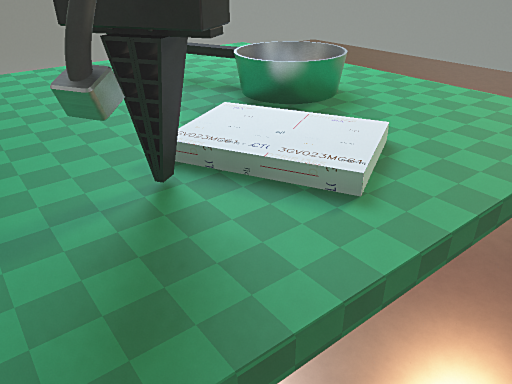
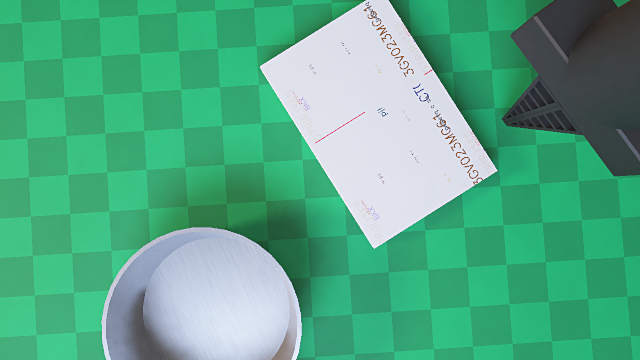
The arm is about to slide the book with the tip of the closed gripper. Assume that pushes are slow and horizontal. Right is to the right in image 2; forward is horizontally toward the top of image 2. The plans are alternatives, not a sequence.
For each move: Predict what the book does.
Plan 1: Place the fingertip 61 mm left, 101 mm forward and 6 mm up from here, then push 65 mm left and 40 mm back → It slides, and turns counterclockwise by about 15° (seen from above).
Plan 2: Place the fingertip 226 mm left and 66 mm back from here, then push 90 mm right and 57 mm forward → It slides along with almost no turn.
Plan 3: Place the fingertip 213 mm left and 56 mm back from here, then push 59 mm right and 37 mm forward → It slides along with almost no turn.
